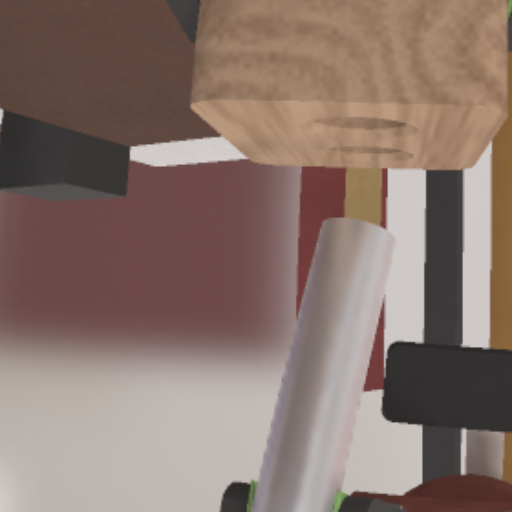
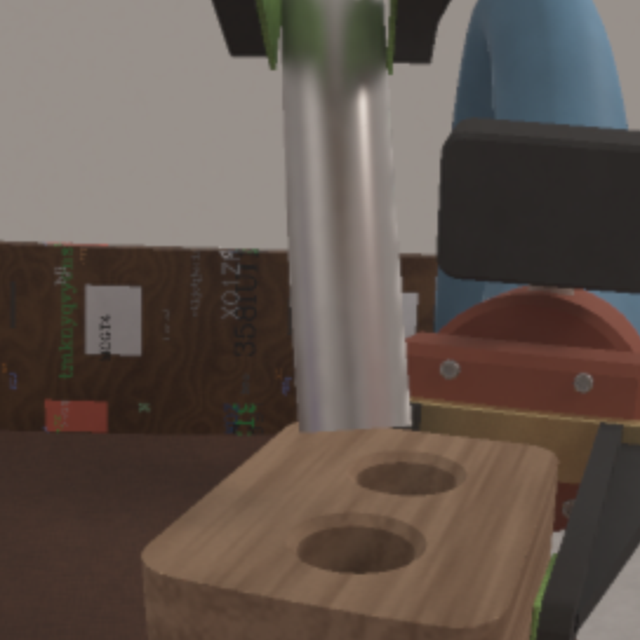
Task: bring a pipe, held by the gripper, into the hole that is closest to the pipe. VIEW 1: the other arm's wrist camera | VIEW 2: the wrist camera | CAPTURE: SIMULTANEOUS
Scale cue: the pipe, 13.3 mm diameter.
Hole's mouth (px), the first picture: [365, 154]
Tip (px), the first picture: [359, 233]
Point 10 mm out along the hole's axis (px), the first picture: [363, 211]
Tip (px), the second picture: [355, 429]
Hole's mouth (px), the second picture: [356, 541]
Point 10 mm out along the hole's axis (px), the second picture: [357, 465]
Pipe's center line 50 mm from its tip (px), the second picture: [333, 29]
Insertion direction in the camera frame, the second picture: [-0.06, 0.99, 0.15]
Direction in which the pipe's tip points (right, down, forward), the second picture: [0.08, 0.98, -0.18]
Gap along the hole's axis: 14.1 mm
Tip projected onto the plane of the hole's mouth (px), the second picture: [353, 536]
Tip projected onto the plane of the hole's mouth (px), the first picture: [361, 153]

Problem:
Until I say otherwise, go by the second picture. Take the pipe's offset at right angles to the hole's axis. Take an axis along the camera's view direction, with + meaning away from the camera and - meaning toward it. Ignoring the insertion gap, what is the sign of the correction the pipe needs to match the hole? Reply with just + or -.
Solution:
-

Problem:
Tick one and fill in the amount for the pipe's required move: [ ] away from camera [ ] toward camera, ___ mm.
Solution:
Toward camera, 1.4 mm

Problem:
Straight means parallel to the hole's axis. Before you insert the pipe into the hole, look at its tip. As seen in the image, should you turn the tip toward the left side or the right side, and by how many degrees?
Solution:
The left side, 5 degrees

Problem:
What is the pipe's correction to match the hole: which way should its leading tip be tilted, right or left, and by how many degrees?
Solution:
Left, 5 degrees

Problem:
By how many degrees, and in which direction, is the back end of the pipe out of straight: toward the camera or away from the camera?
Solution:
20°, away from the camera

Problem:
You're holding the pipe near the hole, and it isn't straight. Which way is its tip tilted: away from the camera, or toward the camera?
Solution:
toward

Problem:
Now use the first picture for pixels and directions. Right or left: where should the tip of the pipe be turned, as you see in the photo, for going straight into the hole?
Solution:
left

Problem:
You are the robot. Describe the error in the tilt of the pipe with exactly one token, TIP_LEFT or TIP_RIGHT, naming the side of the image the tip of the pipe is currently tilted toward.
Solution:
TIP_RIGHT
